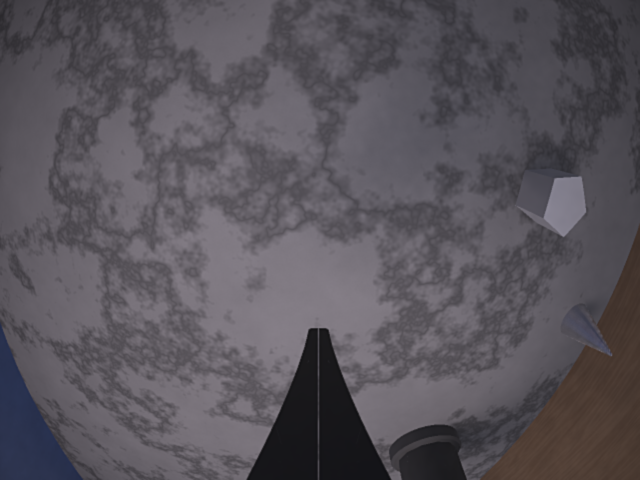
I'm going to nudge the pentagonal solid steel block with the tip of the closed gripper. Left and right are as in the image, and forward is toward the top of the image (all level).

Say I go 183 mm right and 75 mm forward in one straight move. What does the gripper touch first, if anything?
Nothing
